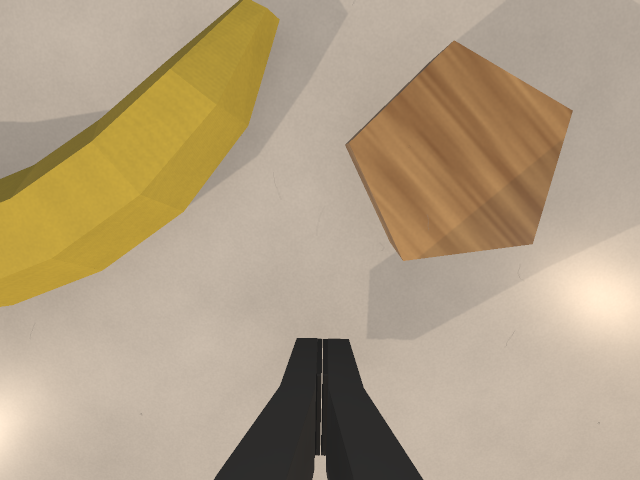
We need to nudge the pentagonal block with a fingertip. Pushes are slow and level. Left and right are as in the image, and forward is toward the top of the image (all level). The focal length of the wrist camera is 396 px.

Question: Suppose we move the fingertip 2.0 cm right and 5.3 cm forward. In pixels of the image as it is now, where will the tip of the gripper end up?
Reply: [402, 184]

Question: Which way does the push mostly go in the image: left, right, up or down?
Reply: up

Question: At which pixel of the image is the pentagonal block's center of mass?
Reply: [448, 162]

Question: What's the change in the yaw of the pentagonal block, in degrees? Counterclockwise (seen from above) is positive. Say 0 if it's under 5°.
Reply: -17

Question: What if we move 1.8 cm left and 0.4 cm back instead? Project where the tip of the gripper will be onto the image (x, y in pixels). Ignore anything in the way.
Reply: [258, 386]

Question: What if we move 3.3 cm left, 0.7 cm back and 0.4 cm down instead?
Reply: [210, 386]

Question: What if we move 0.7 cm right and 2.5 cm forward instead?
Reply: [347, 291]

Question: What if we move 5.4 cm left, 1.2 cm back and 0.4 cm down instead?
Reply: [139, 400]
